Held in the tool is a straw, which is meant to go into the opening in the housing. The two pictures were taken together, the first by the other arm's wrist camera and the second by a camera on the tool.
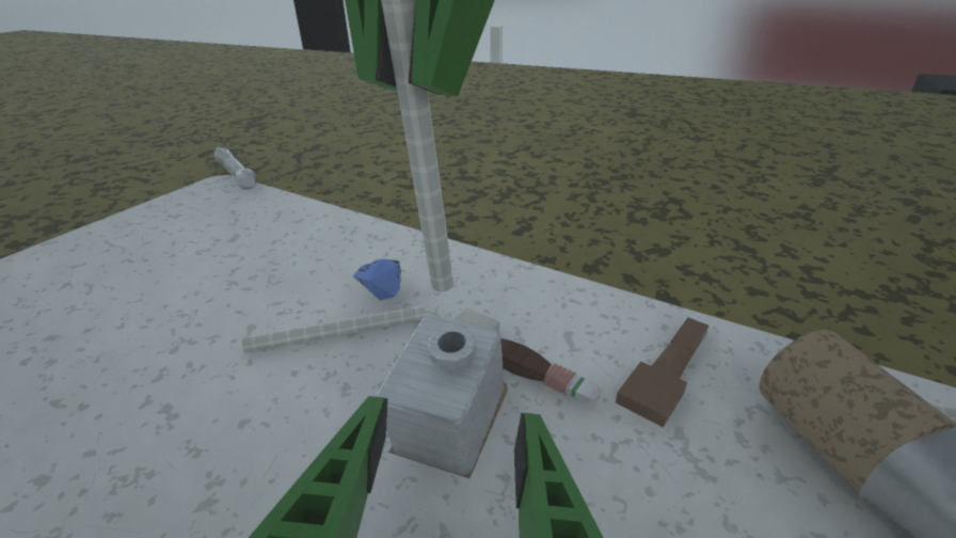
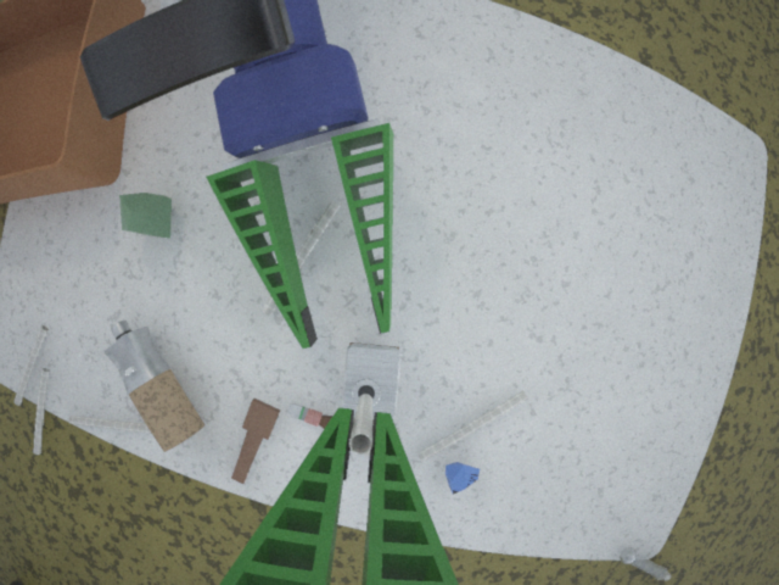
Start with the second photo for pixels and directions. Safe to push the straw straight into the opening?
Yes. It's lined up and straight, so slide it straight in.
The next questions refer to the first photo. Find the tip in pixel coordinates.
[442, 284]
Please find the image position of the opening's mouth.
[451, 341]
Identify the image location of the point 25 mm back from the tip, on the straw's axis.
[432, 217]
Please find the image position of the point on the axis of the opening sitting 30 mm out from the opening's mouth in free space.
[441, 276]
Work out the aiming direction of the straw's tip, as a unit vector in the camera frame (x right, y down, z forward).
[0.06, 0.76, 0.65]
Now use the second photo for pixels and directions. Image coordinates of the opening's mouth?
[366, 393]
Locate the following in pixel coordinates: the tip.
[365, 400]
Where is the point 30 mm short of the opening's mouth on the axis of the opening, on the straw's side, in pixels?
[365, 402]
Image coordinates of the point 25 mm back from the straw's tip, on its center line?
[364, 410]
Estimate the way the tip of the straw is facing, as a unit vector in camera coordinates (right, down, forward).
[-0.04, 0.09, 1.00]
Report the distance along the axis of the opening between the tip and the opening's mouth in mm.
27.1 mm
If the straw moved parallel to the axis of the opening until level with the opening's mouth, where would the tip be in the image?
[366, 393]
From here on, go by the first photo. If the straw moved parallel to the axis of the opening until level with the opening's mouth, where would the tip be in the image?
[451, 342]
